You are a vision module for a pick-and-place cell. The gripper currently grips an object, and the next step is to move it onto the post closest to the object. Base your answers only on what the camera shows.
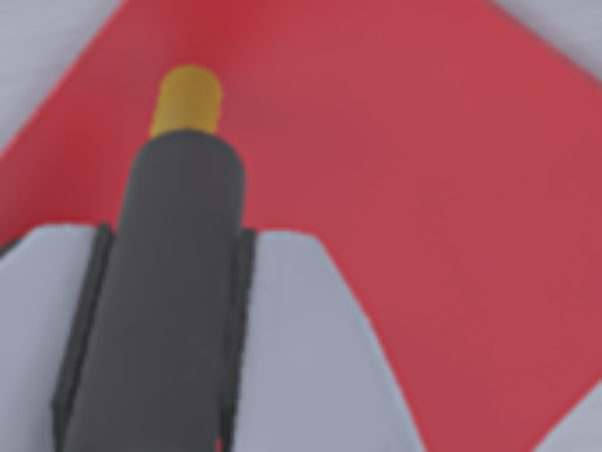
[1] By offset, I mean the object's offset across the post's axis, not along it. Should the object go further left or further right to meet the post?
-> left
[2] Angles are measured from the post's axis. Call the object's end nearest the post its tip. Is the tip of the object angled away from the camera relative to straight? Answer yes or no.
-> no
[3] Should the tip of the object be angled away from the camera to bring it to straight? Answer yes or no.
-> yes
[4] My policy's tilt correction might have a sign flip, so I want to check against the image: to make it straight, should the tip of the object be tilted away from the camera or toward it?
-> The tip should be tilted away from the camera.
